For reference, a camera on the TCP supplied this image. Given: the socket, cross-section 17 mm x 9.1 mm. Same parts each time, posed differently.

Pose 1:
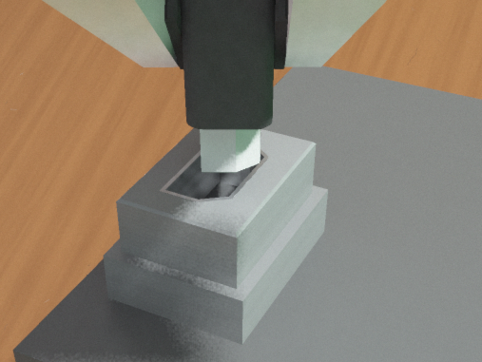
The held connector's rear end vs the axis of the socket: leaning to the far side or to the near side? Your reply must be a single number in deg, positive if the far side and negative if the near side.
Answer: -1

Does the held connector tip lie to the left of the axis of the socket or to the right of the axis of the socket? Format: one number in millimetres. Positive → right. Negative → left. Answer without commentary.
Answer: 1.9

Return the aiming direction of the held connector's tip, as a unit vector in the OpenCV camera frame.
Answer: [0.04, 0.72, 0.69]

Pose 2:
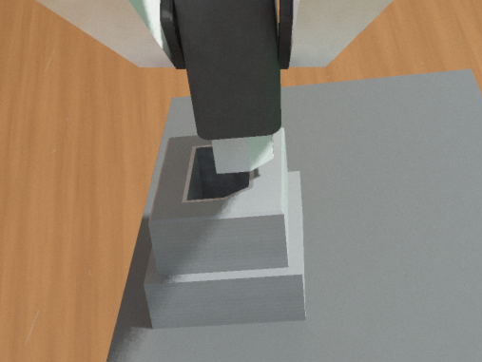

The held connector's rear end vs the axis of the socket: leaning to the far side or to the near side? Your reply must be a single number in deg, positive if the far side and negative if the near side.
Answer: -14

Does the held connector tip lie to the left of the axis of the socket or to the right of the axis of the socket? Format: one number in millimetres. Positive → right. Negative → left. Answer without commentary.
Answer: 4.4

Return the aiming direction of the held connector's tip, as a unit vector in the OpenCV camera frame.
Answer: [0.14, 0.61, 0.78]

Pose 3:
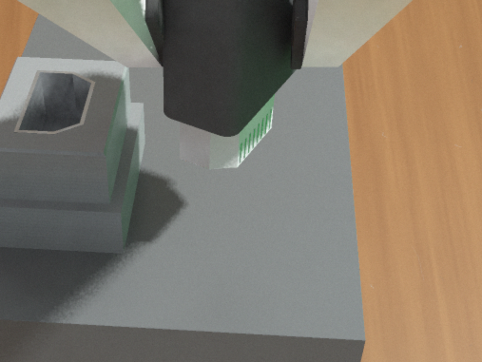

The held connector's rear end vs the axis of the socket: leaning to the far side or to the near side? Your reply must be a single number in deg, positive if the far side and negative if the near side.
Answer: -1

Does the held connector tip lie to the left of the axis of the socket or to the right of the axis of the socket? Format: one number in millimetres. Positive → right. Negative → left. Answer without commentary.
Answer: 26.5

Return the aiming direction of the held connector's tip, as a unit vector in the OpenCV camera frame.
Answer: [-0.02, 0.66, 0.75]

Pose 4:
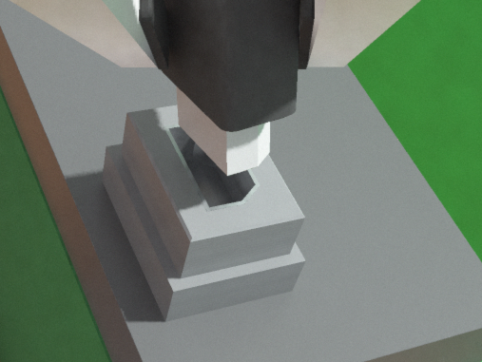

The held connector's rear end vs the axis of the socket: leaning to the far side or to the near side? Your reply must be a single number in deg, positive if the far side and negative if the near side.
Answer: 11

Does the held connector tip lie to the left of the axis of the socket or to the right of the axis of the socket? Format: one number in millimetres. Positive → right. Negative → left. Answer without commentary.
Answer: 1.0

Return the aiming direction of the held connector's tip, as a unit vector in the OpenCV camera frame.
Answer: [0.04, 0.72, 0.69]

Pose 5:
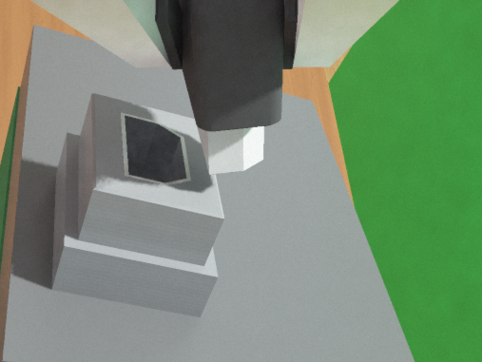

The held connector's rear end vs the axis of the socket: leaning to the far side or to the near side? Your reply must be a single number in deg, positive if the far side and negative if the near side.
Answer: -6

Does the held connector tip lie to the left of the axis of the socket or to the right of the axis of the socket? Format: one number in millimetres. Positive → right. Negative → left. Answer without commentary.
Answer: 10.1

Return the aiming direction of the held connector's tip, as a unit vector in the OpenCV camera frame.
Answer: [0.04, 0.72, 0.69]

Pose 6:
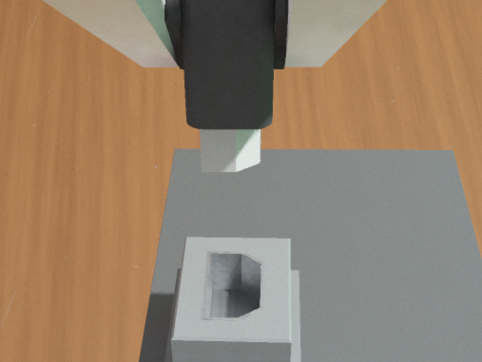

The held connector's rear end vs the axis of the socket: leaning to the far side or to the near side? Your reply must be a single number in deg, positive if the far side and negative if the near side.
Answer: 0

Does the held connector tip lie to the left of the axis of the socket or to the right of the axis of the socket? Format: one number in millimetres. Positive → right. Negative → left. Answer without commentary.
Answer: 0.0

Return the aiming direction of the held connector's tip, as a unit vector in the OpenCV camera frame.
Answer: [0.04, 0.72, 0.69]

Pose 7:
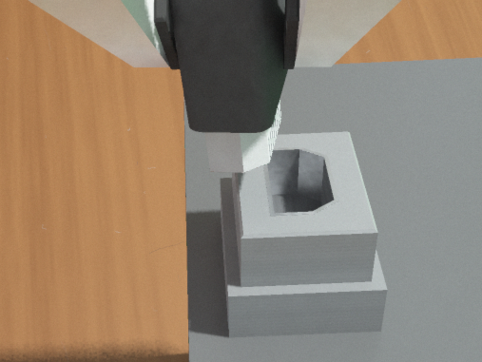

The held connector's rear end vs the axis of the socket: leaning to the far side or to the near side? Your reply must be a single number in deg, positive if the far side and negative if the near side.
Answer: -3

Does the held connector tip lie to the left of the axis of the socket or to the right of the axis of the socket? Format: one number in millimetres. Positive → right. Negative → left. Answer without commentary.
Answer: -7.9

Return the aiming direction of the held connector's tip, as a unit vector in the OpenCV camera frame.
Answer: [0.13, 0.68, 0.72]

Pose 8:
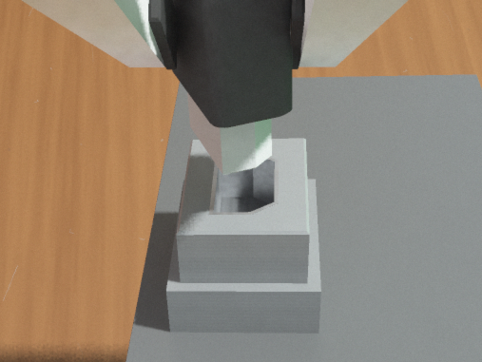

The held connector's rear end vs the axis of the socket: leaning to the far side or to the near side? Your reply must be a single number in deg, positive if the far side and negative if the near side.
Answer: 2

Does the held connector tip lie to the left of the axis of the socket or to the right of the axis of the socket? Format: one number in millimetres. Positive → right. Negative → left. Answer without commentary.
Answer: -1.9

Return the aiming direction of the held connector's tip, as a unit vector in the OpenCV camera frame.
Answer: [0.08, 0.76, 0.65]
